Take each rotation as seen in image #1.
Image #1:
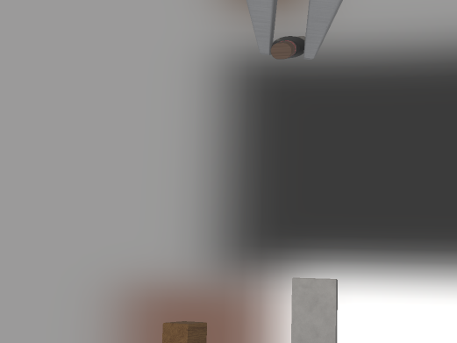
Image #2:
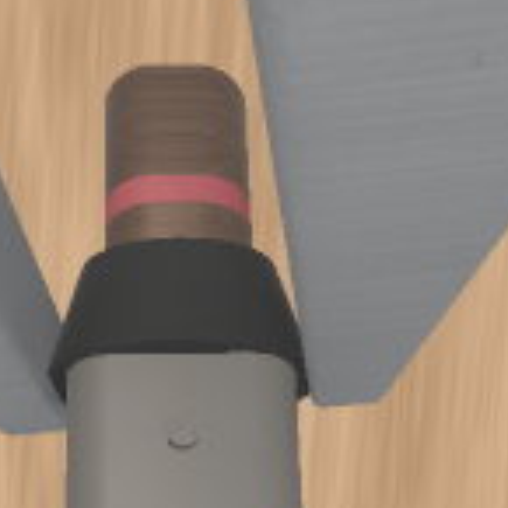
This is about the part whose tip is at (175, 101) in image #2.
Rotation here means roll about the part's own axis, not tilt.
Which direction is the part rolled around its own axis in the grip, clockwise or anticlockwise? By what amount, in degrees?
Anticlockwise, 9 deg
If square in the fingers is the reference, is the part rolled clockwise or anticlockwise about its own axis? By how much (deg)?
Anticlockwise, 9 deg
